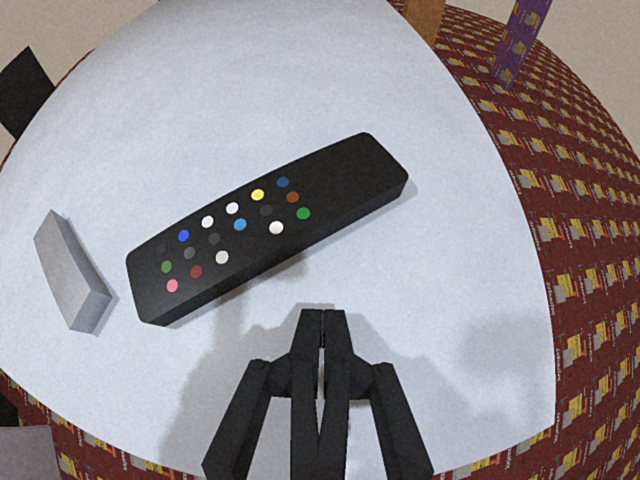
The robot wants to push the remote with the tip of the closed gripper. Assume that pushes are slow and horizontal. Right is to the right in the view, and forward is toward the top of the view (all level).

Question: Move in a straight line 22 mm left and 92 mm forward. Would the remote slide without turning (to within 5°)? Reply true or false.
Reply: false

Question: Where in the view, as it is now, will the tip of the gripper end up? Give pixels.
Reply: [286, 164]

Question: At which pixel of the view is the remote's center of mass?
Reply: [263, 222]

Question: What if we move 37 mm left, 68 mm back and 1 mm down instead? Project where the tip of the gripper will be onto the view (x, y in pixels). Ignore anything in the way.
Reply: [246, 448]

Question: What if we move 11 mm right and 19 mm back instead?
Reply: [347, 358]
